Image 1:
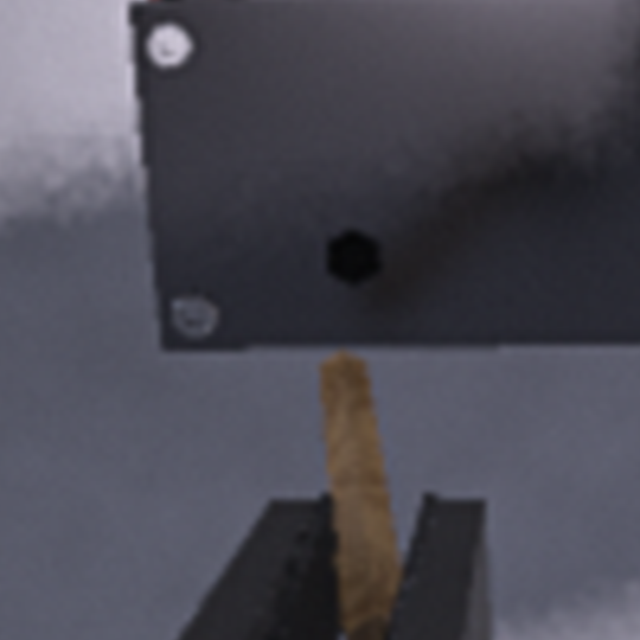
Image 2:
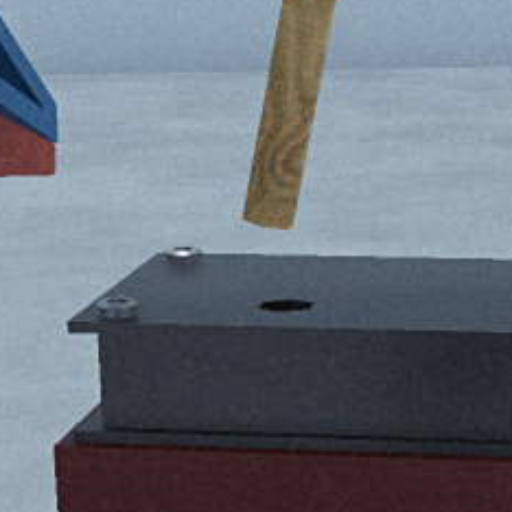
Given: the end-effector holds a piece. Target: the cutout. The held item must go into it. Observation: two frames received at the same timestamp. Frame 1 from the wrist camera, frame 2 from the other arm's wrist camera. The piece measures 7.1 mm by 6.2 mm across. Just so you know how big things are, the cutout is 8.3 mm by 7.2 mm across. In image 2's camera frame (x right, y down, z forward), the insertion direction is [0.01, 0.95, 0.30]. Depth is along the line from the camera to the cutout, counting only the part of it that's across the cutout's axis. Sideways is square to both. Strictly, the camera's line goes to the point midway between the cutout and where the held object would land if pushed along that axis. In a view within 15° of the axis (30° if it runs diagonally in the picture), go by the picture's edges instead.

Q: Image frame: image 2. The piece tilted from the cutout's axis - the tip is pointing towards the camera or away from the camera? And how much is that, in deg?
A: 1° away

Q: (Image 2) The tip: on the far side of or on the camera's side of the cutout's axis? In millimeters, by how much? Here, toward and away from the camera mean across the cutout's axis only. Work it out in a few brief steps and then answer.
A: Image 2: tip at (267, 222), cutout at (285, 305)
Image 1: tip at (343, 376), cutout at (353, 258)
Let g be the gap along the axis, d the offset away from image 2's camera, and s the offset to the right in image 2
s ≈ -2.1 mm
In image 2 it looks 10.8 mm out along the axis: 0.98 g + 0.22 d = 10.8
In image 1 it looks 13.8 mm out along the axis: 0.35 g - 0.7 d - 0.62 s = 13.8
Solving: g = 13.5 mm, d = -11.1 mm
=> 11.1 mm to the camera's side

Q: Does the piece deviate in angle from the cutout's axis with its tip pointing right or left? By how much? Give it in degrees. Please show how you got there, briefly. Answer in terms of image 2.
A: Tip at (267, 222)
20 mm back along its center line: (296, 70)
If it were straight, that would be at (263, 67)
The difference has a component of 33.0 px right
At about 7.86 px/mm, that's 33.0 / 7.86 = 4.2 mm
Its rear end leans asin(4.2 / 20) = 12° that way, so its tip points left
=> 12° left

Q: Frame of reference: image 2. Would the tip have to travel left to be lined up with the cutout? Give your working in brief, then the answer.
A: Tip at (267, 222), cutout at (285, 305)
Gap along the axis ≈ 13.6 mm
Pushed straight in, it lands at (270, 323)
Its miss has a component of 15.5 px left
Scale that way ≈ 7.39 px/mm
Offset = 15.5 / 7.39 = 2.1 mm
=> no
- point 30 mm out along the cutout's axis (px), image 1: (312, 340)
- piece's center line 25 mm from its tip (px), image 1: (353, 452)
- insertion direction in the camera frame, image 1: [0.00, -0.46, 0.89]
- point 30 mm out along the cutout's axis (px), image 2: (279, 85)
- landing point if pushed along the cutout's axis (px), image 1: (360, 338)
